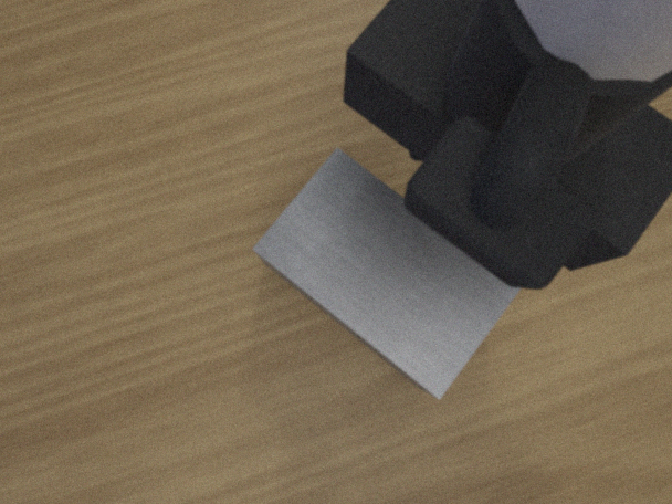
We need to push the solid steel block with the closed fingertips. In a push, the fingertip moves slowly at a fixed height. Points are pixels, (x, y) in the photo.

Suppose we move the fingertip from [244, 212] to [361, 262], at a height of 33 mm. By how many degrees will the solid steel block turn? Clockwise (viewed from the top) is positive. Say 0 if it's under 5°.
0
